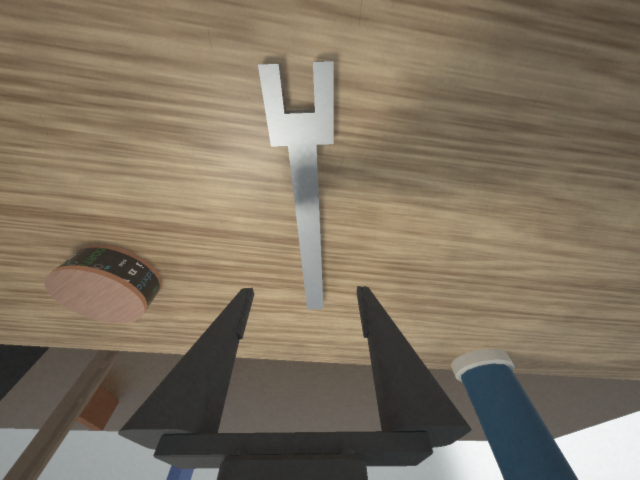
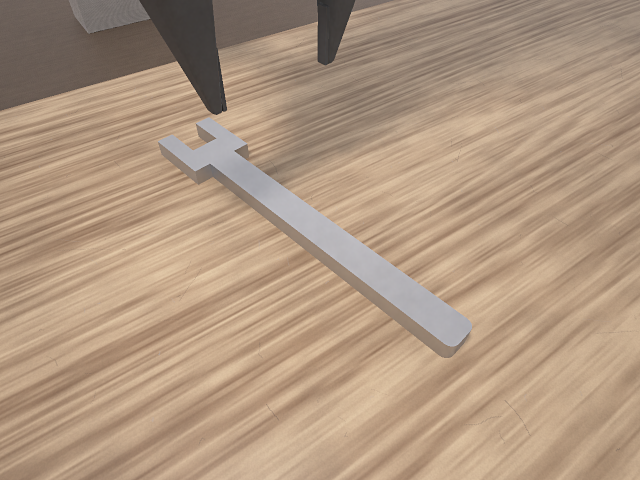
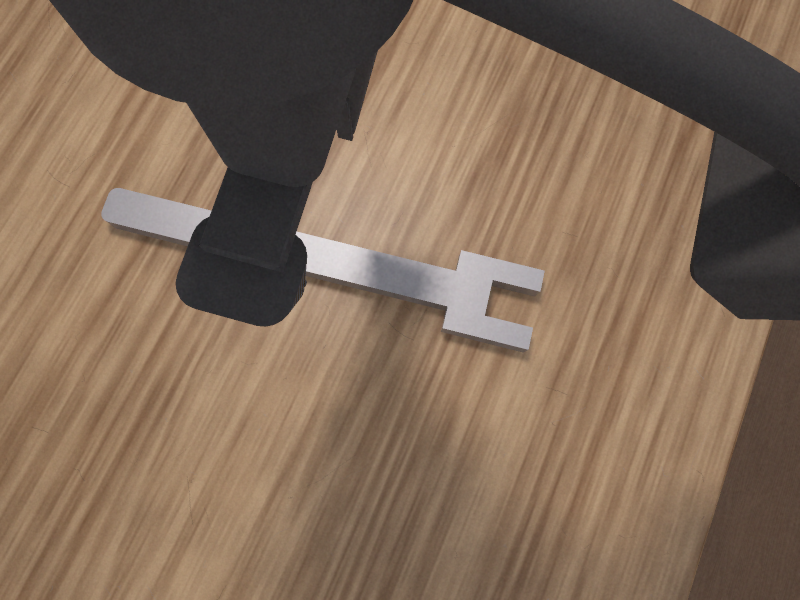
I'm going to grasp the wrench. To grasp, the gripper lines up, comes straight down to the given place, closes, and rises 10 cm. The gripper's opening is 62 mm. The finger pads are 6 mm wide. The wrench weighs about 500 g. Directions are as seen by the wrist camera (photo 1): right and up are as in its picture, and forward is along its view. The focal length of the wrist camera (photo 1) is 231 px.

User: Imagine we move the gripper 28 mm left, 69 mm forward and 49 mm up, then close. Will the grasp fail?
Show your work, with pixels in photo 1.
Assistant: Open fingertips: [244, 218] and [313, 217]
Their height above the table: 5 mm
Way in: a finger hits the wrench at [315, 224].
Answer: Yes.

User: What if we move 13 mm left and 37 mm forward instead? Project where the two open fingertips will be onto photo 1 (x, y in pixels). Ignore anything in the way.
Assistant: [250, 279] and [331, 278]

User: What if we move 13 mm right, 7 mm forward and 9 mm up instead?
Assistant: [278, 274] and [376, 272]

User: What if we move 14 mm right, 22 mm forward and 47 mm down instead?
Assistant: [283, 350] and [371, 349]

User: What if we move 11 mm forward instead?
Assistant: [258, 286] and [353, 285]
